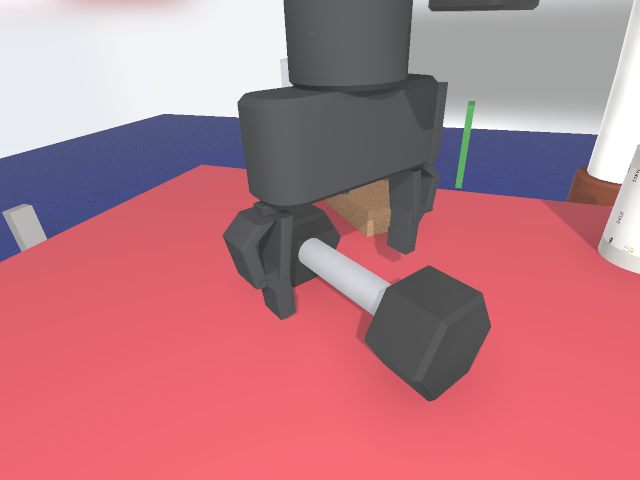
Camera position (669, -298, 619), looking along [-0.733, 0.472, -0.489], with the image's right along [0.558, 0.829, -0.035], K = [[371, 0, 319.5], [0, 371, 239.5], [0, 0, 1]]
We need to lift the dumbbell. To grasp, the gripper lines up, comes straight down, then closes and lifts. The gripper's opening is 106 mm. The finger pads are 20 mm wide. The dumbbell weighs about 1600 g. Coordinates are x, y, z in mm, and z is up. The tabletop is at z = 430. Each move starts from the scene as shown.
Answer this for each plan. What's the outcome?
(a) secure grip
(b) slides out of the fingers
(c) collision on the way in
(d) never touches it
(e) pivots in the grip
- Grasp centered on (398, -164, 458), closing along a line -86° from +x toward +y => e
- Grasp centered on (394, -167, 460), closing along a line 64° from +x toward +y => b
